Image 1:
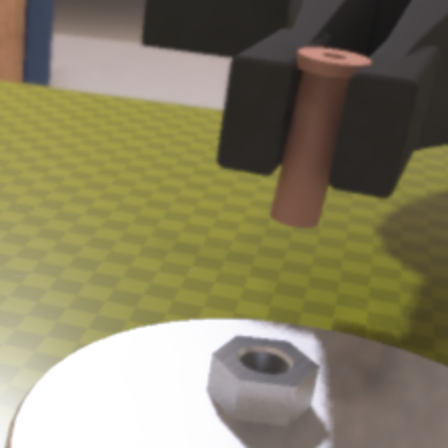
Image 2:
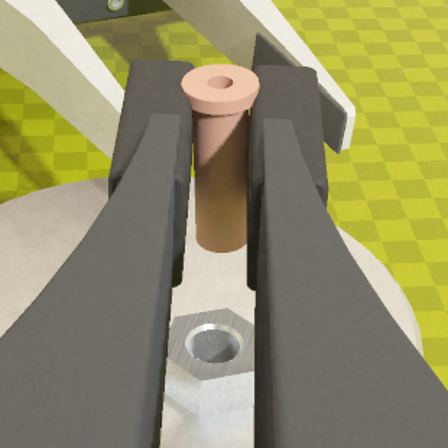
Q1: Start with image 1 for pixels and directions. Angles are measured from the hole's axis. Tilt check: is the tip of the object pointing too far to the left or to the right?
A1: left
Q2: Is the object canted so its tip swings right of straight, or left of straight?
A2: Left
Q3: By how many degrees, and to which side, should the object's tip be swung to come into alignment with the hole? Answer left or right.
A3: 3 degrees, right
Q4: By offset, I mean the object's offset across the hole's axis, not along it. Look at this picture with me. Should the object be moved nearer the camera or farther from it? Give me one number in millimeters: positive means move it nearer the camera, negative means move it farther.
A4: +4.4 mm
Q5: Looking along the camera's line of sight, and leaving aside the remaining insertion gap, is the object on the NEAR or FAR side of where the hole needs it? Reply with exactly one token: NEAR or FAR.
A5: FAR
